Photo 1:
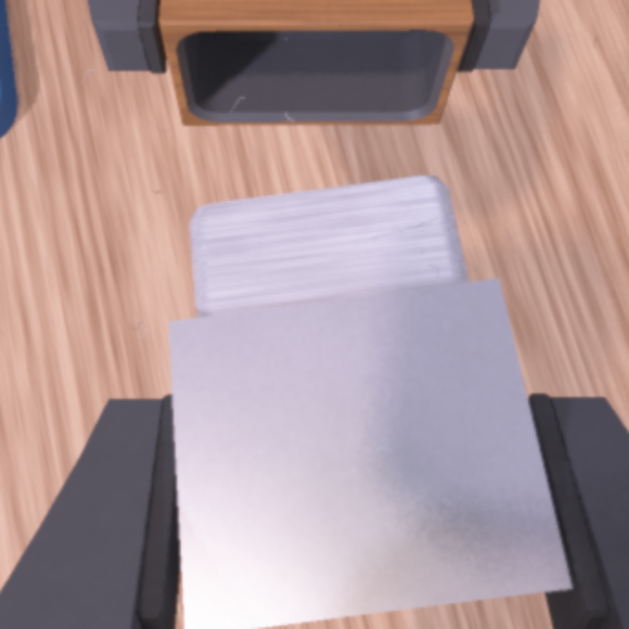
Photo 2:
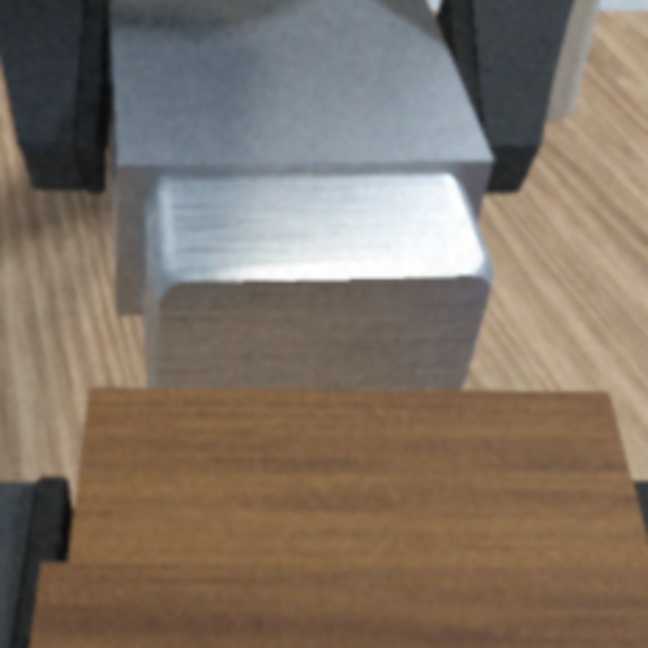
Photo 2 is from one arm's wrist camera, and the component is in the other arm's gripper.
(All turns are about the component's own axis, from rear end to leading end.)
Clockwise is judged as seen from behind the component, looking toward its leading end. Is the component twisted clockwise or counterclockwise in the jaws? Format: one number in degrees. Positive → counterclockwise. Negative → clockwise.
4
